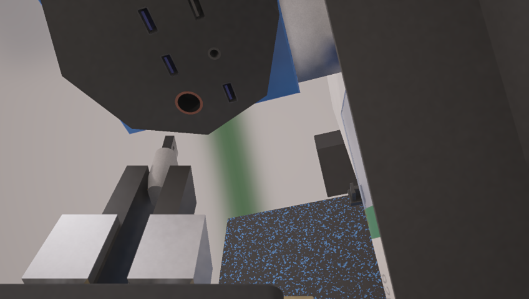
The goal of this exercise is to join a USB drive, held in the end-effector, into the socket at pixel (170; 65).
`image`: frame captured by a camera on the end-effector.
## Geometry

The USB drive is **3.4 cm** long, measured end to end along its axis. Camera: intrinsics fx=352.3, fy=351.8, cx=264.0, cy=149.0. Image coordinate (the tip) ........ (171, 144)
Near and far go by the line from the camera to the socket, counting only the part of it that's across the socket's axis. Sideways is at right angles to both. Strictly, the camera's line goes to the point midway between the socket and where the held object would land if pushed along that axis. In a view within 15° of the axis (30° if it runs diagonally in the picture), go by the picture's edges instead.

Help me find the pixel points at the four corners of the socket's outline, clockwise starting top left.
(161, 56), (169, 54), (179, 74), (171, 76)
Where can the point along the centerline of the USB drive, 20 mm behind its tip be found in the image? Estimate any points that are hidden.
(164, 173)
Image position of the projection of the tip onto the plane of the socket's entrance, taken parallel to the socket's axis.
(183, 99)
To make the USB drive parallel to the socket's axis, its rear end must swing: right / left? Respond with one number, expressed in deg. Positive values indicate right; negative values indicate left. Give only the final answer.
0
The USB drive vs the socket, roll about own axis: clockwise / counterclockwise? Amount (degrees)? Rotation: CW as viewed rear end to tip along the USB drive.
15 degrees clockwise
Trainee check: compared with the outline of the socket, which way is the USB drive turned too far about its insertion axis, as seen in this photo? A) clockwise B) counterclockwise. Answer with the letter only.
A
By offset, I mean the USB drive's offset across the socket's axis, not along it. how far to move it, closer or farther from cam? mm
closer, 19 mm
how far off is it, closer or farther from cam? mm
farther, 19 mm
